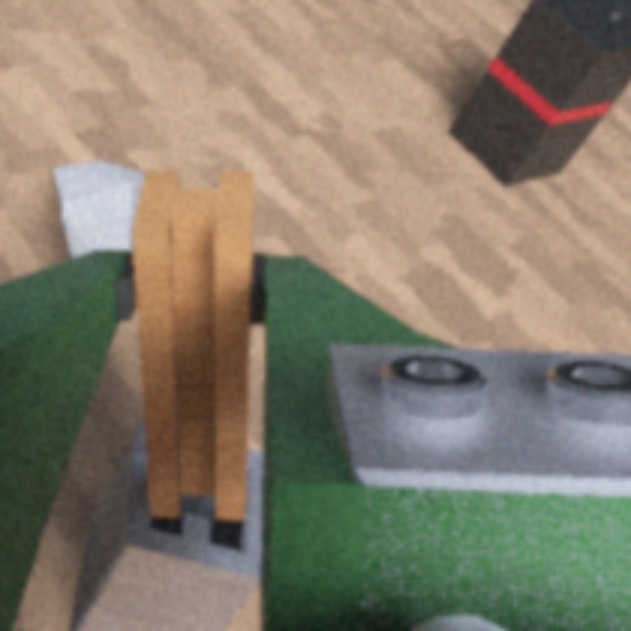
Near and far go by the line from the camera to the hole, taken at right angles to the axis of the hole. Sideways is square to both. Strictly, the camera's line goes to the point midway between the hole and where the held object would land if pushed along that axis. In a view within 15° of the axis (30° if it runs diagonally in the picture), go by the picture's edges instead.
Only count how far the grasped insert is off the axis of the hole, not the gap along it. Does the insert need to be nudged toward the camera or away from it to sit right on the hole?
Away from it
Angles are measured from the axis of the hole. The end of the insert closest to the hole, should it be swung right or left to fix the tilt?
It should be swung left.
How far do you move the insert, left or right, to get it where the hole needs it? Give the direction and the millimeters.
1.4 mm right
